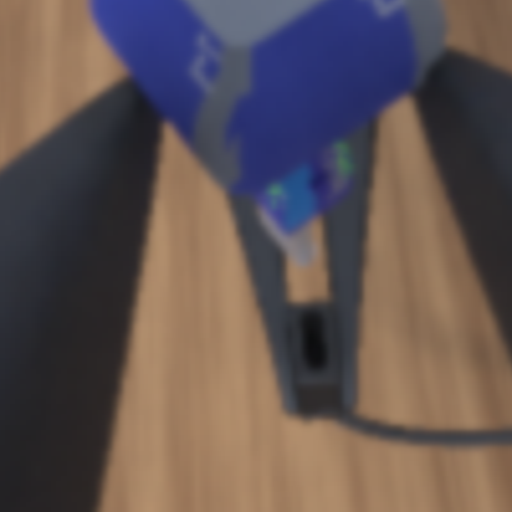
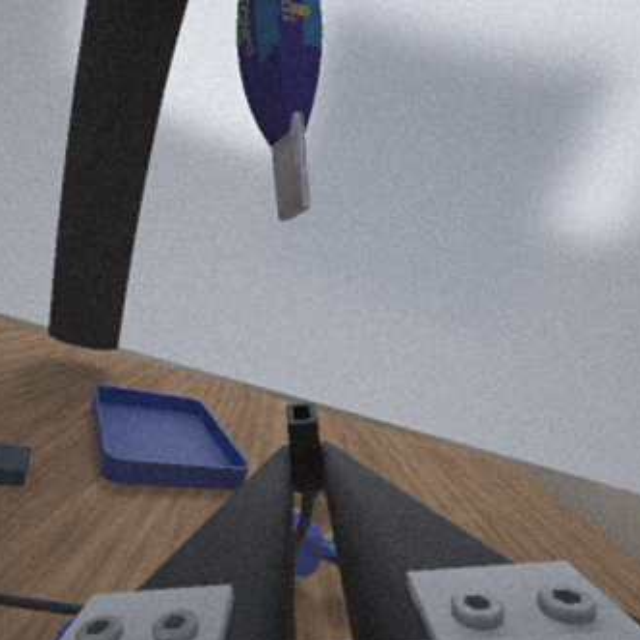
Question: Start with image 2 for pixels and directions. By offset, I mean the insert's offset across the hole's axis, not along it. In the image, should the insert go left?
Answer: Yes
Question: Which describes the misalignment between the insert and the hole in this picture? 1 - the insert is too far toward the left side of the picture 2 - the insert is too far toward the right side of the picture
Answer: 2
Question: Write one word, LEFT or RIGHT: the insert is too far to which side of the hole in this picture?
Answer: RIGHT
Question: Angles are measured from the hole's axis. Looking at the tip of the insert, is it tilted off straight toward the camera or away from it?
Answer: Toward
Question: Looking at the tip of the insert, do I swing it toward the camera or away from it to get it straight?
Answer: Away
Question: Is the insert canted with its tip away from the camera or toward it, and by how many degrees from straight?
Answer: Tip toward the camera, 9°
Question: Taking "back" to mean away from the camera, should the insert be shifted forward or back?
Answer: forward
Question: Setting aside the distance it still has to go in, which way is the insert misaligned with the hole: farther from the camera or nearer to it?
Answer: Farther
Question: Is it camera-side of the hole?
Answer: No.
